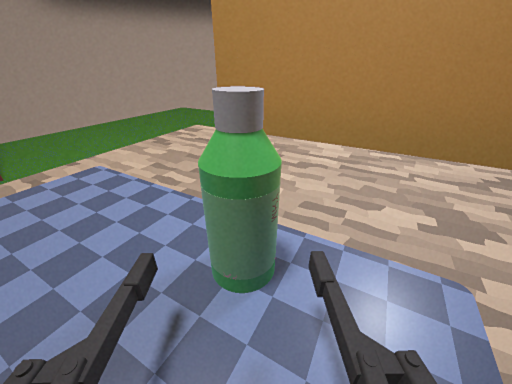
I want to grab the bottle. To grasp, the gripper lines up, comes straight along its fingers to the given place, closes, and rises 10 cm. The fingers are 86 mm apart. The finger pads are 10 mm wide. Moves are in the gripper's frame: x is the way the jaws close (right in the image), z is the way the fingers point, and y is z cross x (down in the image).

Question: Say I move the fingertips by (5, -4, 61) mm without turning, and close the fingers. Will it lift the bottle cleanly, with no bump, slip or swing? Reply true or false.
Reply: true

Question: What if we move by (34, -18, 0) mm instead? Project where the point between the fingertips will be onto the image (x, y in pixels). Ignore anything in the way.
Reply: (296, 234)

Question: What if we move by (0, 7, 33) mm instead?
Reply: (236, 232)
